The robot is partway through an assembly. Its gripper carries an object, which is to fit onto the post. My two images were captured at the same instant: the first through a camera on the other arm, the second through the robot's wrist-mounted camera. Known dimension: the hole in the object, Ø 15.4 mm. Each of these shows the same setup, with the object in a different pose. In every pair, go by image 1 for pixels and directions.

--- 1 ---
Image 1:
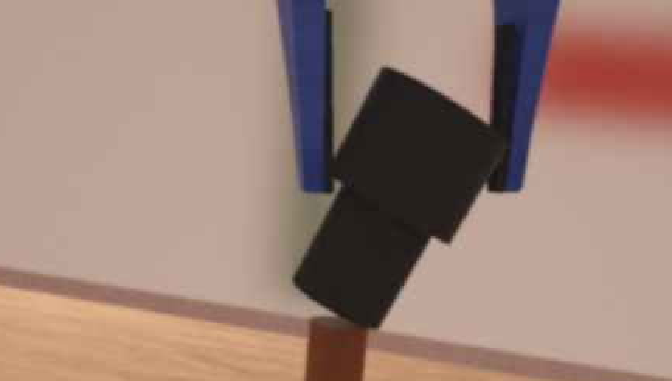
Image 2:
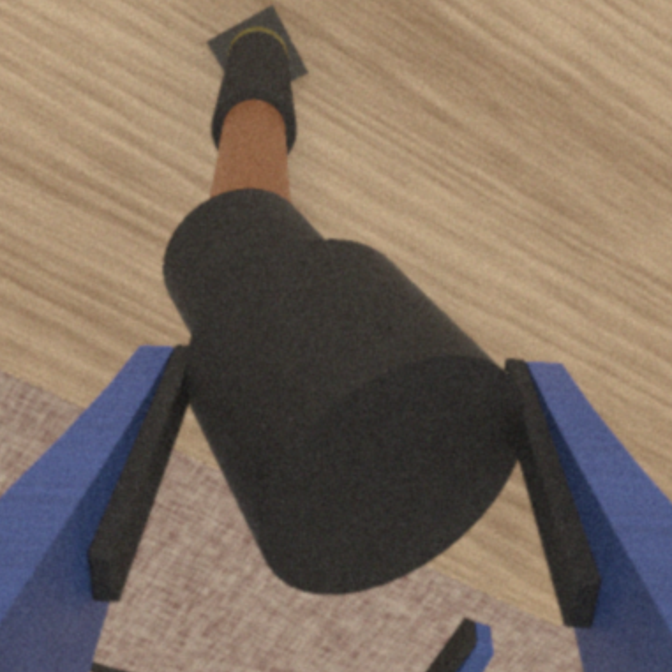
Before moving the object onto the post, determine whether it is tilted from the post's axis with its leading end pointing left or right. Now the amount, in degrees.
Left, 23°

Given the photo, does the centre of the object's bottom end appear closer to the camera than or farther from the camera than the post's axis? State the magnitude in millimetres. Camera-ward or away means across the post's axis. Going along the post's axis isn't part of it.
Closer, 2 mm

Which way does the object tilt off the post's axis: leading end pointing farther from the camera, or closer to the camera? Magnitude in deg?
Farther, 2°
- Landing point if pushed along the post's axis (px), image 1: (334,323)
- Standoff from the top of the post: 5 mm

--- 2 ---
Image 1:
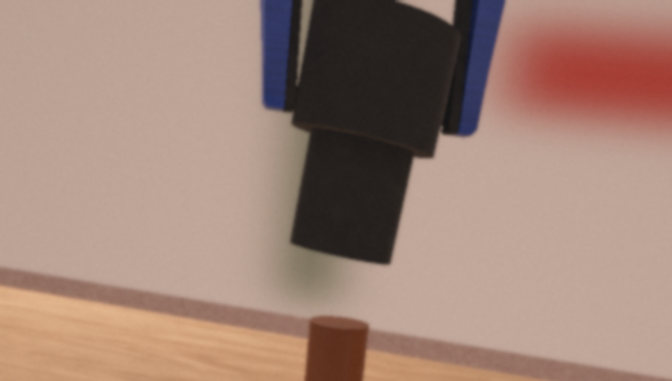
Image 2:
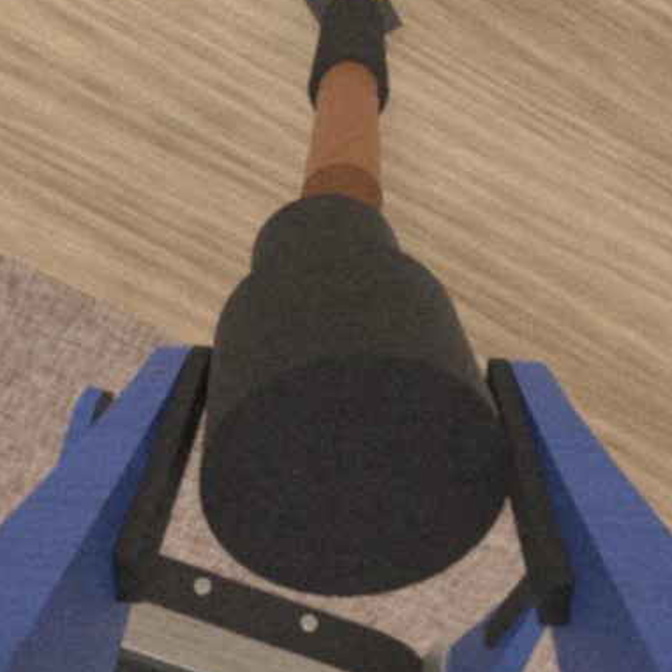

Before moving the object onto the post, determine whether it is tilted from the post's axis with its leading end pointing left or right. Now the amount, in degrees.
Left, 6°

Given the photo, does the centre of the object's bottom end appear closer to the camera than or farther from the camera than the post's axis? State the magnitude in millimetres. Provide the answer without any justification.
Closer, 3 mm

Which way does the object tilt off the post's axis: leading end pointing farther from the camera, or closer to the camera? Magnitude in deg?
Closer, 2°
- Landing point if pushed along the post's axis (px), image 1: (333,324)
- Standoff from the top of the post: 16 mm

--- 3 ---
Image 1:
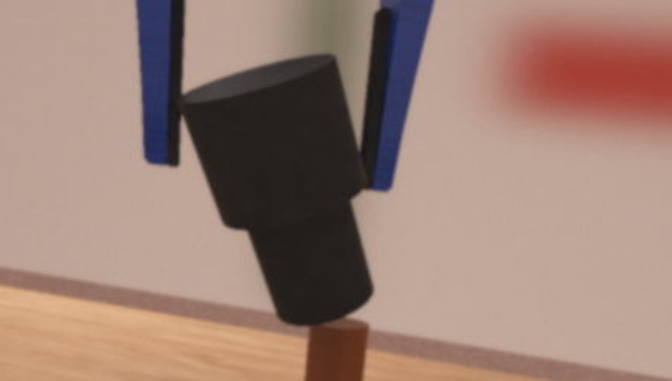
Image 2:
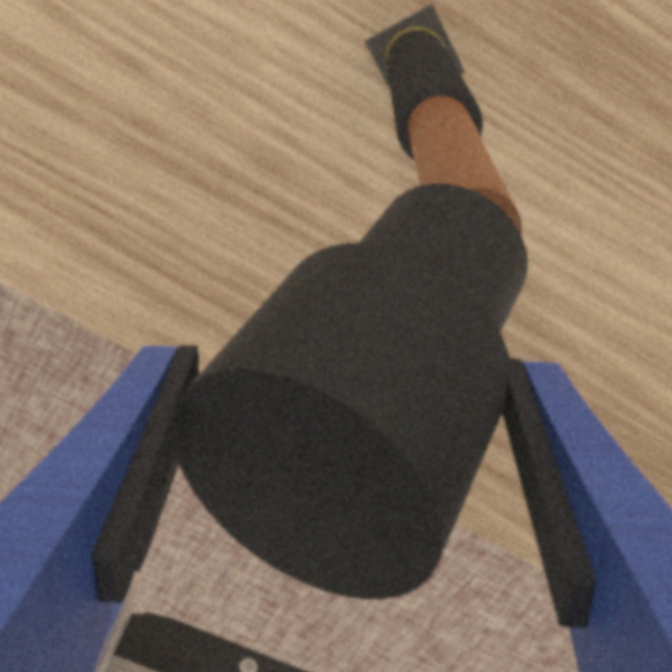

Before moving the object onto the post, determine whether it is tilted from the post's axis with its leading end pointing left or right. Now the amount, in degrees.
Right, 20°

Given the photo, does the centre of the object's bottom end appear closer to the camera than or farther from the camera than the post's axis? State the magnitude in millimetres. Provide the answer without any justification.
Closer, 2 mm

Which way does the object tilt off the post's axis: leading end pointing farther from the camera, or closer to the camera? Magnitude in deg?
Farther, 17°
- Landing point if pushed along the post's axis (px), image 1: (323,322)
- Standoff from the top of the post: 5 mm

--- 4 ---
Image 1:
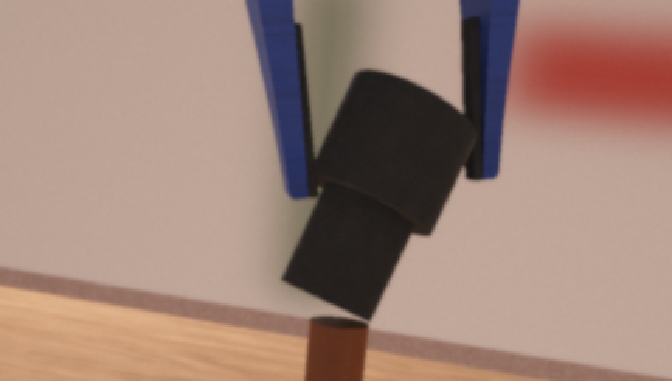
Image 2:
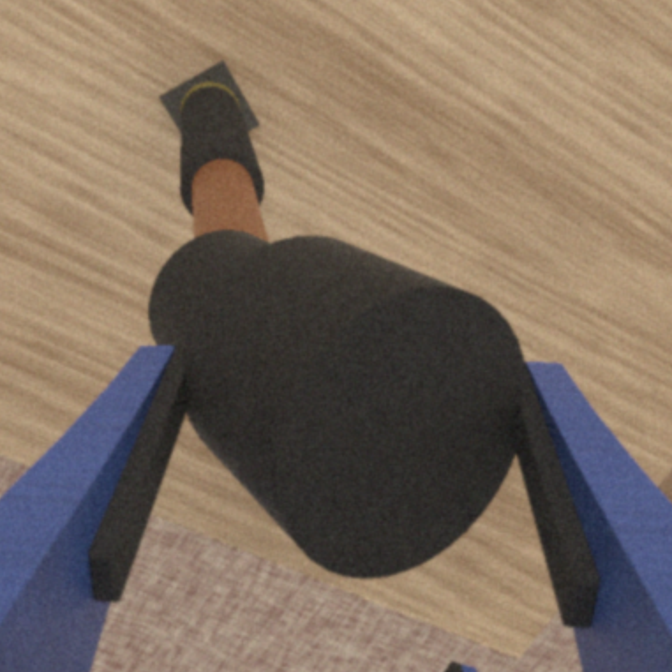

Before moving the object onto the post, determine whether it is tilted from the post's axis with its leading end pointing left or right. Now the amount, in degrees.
Left, 19°

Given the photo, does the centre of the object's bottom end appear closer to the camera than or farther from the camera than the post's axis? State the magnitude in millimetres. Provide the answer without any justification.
Farther, 1 mm

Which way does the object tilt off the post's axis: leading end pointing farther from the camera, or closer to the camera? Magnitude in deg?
Closer, 11°
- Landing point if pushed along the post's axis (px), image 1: (324,319)
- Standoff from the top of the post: 4 mm
